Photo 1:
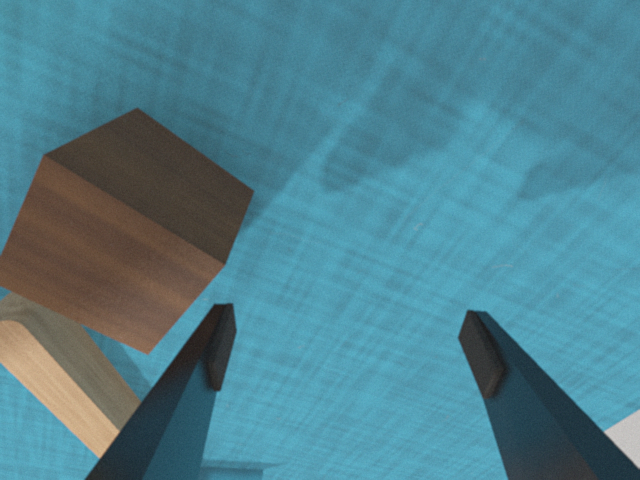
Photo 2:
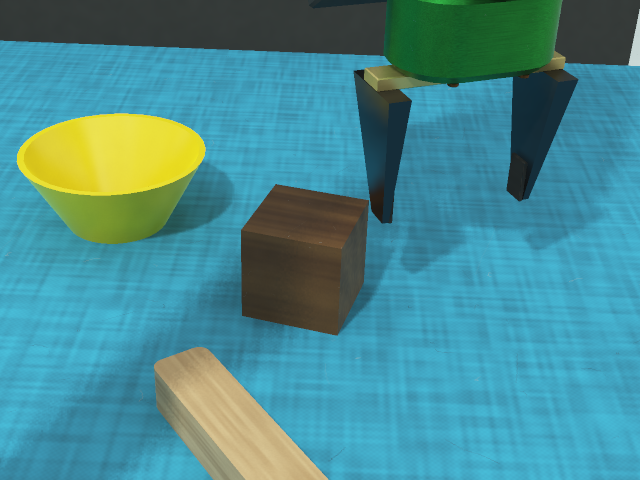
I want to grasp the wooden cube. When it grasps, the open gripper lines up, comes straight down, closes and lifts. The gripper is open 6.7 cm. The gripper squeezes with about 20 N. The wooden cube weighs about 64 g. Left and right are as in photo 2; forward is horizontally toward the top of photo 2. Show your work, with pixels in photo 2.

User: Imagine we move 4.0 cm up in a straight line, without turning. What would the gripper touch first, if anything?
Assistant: Path of the gripper's tip: (450, 206) to (459, 130)
Height above the table: 4.8 cm to 8.8 cm
Nothing is in the way.
Answer: Nothing
